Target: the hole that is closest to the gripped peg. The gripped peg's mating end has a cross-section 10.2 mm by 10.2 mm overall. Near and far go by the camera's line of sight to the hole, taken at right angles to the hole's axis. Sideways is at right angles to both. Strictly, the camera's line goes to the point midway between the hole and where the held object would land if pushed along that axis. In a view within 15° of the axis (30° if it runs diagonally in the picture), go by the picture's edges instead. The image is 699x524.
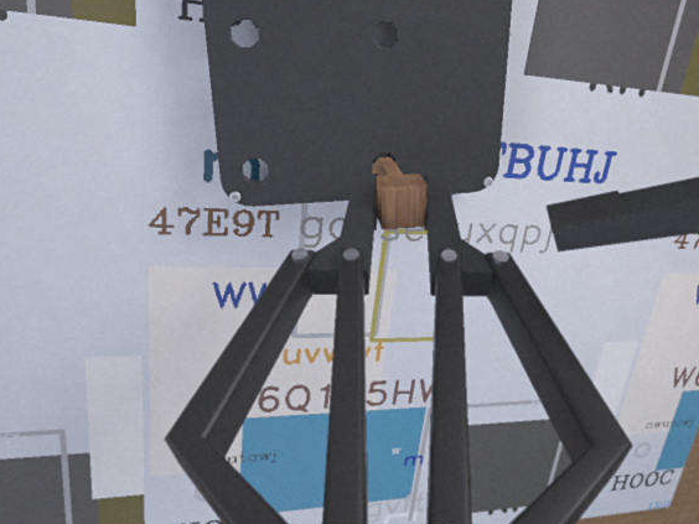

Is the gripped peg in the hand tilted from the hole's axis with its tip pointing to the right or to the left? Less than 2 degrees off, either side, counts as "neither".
neither

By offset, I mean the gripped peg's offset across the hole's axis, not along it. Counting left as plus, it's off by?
1.5 mm

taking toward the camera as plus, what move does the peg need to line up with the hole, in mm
-2.6 mm

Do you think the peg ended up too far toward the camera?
Yes
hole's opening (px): (385, 164)
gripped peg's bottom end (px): (384, 168)
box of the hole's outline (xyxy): [373, 153, 396, 175]
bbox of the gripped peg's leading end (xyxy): [372, 157, 395, 180]
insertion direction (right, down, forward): [-0.21, -0.28, 0.94]
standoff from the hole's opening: 11.3 mm
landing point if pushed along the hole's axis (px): (379, 161)
